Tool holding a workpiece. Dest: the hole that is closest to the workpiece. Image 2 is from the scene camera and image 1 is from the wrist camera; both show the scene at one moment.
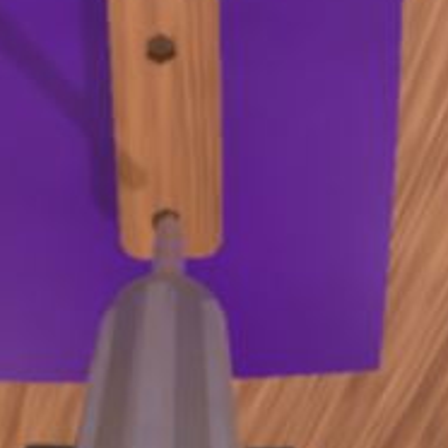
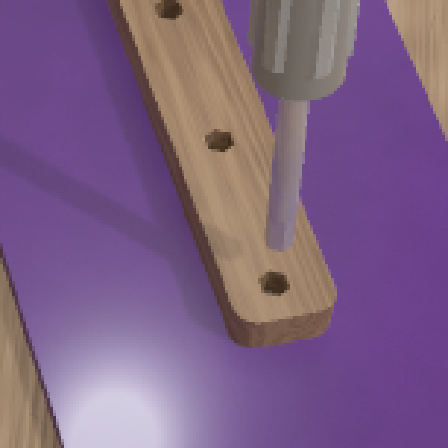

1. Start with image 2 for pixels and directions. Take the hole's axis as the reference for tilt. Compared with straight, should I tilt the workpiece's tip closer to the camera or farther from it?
Farther from the camera.

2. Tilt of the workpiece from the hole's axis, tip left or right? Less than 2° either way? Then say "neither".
right

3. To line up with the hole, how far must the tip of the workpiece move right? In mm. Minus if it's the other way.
+0.9

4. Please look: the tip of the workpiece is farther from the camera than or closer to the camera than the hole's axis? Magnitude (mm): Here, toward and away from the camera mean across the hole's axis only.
farther, 3.7 mm

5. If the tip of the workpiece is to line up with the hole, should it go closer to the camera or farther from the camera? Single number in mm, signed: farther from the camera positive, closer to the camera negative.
-3.7
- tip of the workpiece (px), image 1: (169, 227)
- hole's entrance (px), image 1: (166, 222)
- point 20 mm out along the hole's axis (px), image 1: (166, 260)
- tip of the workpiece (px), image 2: (278, 243)
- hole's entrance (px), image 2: (273, 283)
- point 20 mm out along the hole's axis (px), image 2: (284, 231)
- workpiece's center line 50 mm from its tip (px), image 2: (296, 82)
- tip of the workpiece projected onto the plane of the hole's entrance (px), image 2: (272, 270)
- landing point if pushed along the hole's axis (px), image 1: (169, 208)
